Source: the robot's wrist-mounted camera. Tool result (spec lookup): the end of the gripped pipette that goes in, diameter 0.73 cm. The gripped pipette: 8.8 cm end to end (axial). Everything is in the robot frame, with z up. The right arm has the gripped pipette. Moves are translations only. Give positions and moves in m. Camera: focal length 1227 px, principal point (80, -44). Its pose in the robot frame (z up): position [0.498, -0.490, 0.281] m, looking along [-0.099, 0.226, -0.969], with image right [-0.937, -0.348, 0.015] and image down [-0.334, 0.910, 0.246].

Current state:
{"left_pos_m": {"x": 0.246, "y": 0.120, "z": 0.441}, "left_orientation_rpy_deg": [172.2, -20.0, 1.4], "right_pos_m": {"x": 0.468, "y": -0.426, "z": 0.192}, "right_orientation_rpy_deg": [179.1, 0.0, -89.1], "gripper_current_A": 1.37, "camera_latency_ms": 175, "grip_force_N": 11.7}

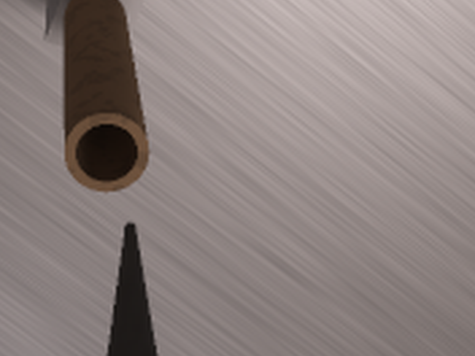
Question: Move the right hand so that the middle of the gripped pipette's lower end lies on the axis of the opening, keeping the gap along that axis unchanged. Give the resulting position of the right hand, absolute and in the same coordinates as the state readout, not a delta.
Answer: {"x": 0.467, "y": -0.419, "z": 0.192}
